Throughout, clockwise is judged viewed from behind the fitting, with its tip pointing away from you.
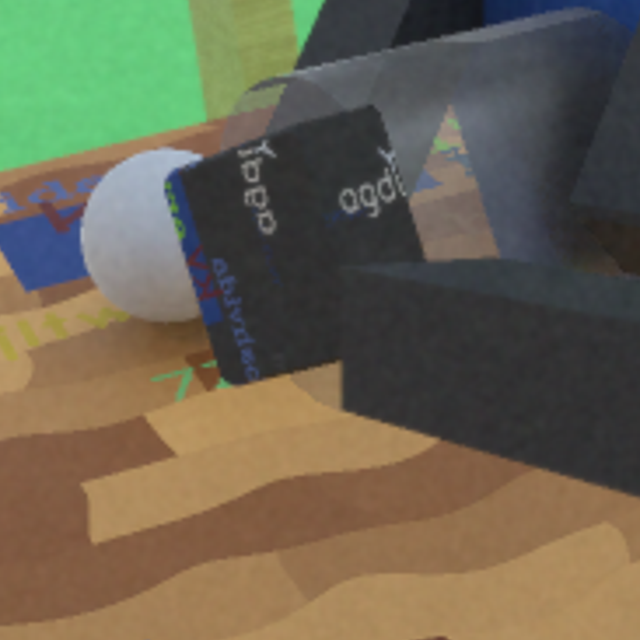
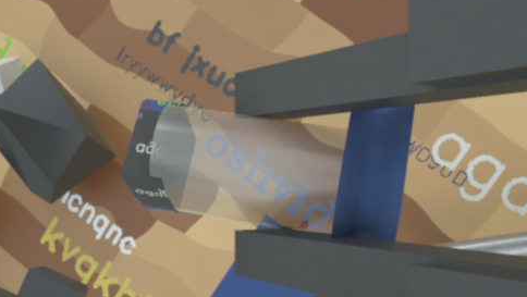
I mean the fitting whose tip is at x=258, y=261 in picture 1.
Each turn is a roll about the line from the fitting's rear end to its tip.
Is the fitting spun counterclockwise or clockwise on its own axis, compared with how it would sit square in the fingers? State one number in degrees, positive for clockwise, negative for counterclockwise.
23

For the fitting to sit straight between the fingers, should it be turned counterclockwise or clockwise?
Counterclockwise
